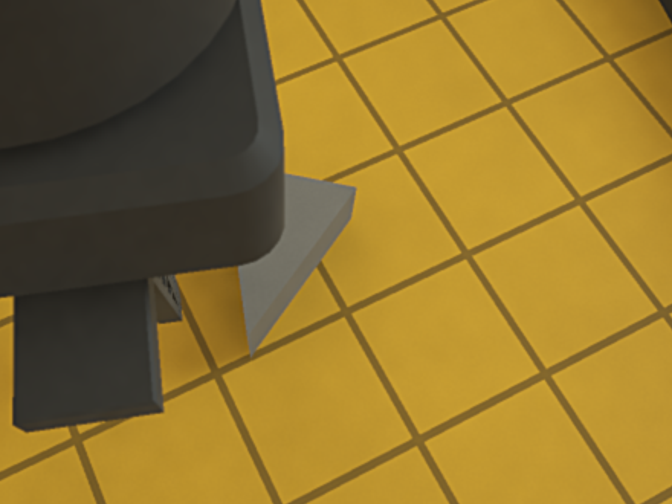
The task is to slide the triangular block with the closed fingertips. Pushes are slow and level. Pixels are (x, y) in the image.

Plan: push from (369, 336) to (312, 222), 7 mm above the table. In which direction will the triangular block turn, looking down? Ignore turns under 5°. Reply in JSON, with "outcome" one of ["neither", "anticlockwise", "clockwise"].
{"outcome": "anticlockwise"}
